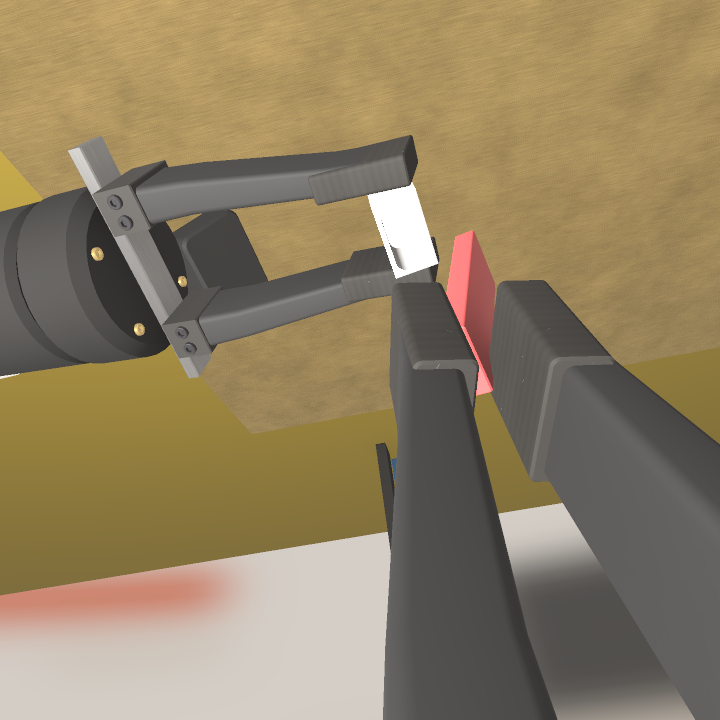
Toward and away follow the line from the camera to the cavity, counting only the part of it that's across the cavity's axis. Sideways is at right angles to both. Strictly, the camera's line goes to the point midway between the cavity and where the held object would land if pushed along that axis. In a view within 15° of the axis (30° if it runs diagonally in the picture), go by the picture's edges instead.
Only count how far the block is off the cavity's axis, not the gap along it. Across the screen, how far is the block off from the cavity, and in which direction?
14.9 mm to the right

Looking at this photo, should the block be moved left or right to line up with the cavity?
It should be moved left.

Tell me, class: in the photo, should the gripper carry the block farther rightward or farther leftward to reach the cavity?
It should carry it farther leftward.

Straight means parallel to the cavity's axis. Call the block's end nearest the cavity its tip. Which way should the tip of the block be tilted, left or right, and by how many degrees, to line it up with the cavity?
Left, 15 degrees

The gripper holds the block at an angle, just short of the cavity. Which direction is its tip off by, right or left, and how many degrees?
Right, 15 degrees

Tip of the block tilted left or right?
Right

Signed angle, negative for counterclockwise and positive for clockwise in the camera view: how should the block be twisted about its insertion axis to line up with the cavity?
6°

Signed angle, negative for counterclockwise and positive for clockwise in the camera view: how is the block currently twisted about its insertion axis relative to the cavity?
-6°

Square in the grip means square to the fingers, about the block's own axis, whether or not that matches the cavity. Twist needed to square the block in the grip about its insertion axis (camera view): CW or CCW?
CW

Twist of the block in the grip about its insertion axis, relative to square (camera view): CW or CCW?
CCW

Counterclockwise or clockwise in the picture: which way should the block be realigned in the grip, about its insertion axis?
clockwise
